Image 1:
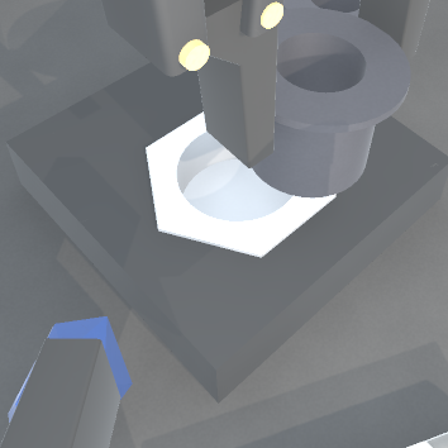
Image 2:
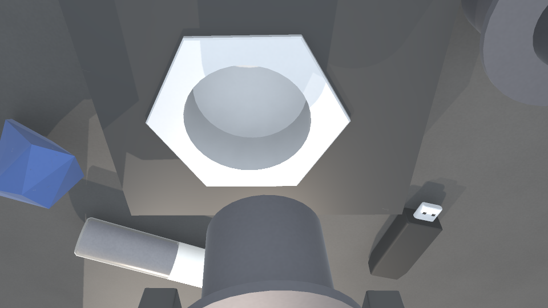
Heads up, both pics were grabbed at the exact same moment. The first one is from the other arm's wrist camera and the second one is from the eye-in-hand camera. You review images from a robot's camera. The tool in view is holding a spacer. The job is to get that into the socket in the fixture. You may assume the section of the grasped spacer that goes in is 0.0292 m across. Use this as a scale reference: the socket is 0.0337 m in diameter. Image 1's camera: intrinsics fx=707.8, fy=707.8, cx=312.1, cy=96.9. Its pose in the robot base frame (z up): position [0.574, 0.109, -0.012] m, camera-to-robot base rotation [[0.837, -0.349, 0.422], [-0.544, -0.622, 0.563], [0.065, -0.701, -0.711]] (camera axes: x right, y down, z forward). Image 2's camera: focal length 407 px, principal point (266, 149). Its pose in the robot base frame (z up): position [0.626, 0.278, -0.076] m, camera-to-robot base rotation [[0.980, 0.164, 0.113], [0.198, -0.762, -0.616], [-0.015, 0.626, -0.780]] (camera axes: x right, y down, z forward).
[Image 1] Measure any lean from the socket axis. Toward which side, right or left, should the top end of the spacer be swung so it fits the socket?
left
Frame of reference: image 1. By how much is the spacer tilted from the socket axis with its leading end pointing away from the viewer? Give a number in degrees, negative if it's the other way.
-3
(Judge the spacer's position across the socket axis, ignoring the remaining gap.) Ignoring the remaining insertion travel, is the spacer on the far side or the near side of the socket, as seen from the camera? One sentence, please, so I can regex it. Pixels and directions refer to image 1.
It is on the near side.
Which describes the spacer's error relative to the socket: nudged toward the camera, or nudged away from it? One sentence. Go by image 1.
It's nudged toward the camera.
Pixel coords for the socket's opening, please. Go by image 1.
(239, 169)
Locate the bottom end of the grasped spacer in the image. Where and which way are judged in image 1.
(306, 150)
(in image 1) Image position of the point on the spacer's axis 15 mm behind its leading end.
(313, 105)
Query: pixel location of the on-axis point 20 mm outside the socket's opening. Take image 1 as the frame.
(238, 120)
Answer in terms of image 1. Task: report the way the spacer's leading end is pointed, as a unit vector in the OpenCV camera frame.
[-0.11, 0.73, 0.67]
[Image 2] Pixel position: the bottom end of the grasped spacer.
(264, 235)
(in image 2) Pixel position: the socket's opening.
(247, 122)
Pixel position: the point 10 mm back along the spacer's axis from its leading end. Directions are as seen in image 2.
(266, 269)
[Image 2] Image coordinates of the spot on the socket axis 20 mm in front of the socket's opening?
(242, 173)
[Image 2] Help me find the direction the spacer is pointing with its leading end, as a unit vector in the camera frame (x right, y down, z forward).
[-0.05, -0.62, 0.78]
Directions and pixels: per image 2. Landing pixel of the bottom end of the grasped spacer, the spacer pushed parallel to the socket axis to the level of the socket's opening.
(265, 177)
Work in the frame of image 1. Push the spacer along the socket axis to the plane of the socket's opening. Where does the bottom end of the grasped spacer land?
(301, 204)
